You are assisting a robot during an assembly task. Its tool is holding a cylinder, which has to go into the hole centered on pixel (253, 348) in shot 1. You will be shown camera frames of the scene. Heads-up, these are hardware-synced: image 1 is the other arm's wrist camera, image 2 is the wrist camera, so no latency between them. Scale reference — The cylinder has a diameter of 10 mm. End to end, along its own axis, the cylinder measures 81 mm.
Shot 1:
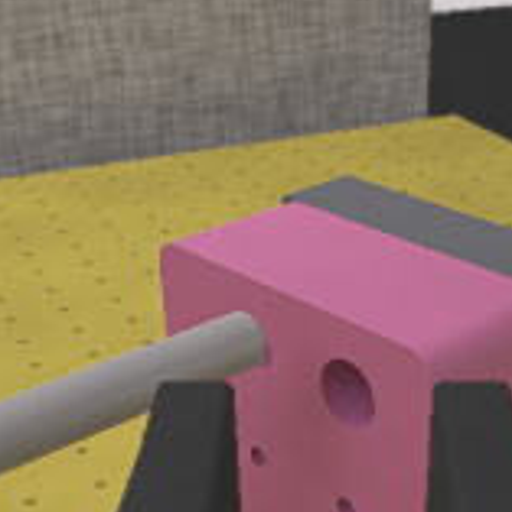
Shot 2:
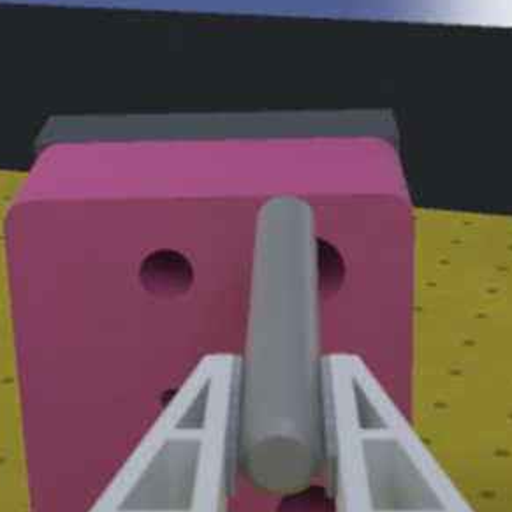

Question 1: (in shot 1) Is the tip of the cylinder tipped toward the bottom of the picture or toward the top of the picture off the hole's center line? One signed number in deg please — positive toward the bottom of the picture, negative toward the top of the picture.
0.7
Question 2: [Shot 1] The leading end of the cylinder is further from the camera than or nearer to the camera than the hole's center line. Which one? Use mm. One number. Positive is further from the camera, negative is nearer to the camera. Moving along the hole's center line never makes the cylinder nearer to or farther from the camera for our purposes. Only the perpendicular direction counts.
-29
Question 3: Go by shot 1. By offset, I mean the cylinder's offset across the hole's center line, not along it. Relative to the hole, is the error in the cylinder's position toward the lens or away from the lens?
Toward the lens
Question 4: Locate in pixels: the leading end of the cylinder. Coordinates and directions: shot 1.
(252, 337)
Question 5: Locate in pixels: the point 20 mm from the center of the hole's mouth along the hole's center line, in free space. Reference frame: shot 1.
(174, 381)
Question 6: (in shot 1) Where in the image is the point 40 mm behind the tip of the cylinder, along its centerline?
(48, 418)
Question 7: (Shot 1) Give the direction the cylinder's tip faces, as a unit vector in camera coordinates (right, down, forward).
[0.72, -0.38, 0.58]
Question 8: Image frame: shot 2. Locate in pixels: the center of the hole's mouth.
(166, 274)
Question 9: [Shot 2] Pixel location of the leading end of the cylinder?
(286, 220)
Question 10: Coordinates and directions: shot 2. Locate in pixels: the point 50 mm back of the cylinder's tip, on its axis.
(283, 346)
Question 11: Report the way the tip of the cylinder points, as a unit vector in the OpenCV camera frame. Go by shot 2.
[0.01, -0.33, 0.94]
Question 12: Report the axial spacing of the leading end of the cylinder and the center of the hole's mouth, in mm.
19 mm
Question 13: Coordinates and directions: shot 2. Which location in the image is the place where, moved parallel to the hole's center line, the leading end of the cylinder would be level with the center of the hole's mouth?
(285, 184)
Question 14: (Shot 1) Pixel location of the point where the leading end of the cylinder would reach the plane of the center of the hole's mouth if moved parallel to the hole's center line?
(333, 303)
